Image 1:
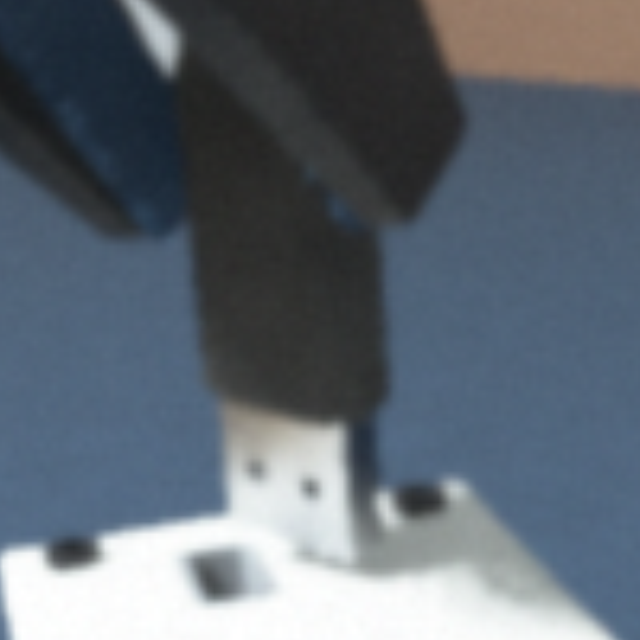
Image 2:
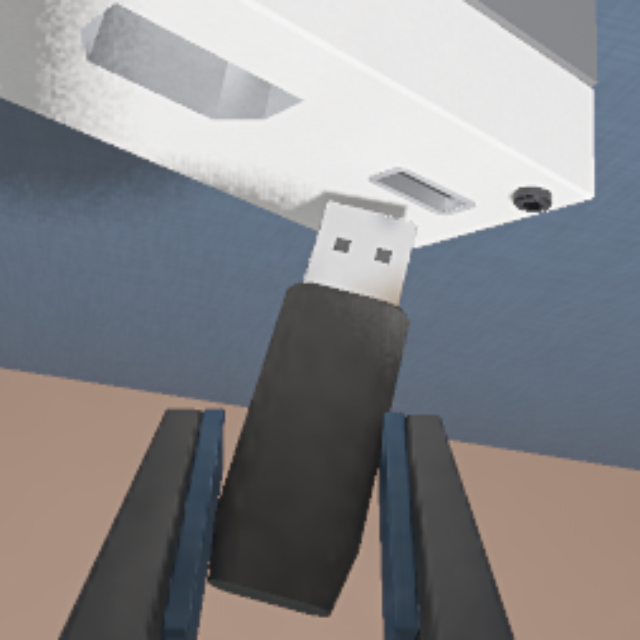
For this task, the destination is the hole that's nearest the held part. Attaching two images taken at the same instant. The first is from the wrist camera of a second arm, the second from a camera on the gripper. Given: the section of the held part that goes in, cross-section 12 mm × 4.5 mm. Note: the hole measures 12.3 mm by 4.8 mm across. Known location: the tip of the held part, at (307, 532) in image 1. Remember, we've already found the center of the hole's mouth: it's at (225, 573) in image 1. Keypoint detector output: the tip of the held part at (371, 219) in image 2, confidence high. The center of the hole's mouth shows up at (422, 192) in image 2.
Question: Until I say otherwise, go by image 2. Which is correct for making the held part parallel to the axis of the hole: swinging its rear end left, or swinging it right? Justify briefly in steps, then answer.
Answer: Tip at (371, 219)
30 mm back along its center line: (307, 457)
If it were straight, that would be at (340, 471)
The difference has a component of 33.0 px left
At about 9.04 px/mm, that's 33.0 / 9.04 = 3.7 mm
Its rear end leans asin(3.7 / 30) = 7° that way, so its tip points right
So: right

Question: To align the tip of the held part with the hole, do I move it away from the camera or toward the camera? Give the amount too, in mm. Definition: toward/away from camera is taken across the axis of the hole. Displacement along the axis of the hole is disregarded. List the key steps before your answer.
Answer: Image 2: tip at (371, 219), hole at (422, 192)
Image 1: tip at (307, 532), hole at (225, 573)
Let g be the gap along the axis, d the offset away from image 2's camera, and s the offset to the right in image 2
s ≈ -6.2 mm
In image 2 it looks 4.1 mm out along the axis: 0.91 g + 0.4 d + 0.01 s = 4.1
In image 1 it looks 6.7 mm across the axis (right is positive): 0.66 d - 0.75 s = 6.7
Solving: g = 3.2 mm, d = 3.1 mm
So: toward, 3.1 mm

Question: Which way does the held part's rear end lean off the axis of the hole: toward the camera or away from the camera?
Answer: toward

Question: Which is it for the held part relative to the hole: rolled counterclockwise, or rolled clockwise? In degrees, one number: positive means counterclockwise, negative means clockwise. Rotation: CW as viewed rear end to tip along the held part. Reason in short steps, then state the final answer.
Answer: Across its tip, its midline runs from (327, 208) to (416, 230)
Matched to the hole, that would run from (338, 196) to (403, 241)
So it's rolled about 38° counterclockwise
So: 38

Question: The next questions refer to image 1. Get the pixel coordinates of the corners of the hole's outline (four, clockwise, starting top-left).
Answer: (183, 554), (241, 545), (269, 594), (208, 604)

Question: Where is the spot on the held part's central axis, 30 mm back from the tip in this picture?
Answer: (278, 168)

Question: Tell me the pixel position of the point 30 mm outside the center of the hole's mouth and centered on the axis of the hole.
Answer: (183, 199)

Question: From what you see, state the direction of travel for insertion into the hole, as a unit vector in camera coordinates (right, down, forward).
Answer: [0.06, 0.93, 0.35]

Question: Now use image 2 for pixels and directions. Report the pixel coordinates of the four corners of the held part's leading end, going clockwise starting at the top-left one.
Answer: (328, 199), (418, 222), (414, 238), (326, 216)

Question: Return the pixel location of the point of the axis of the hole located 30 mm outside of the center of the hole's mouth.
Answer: (399, 441)

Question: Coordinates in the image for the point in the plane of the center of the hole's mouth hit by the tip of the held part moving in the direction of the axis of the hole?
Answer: (374, 196)

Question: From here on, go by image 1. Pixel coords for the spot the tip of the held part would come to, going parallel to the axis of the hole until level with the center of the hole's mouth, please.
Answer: (311, 571)
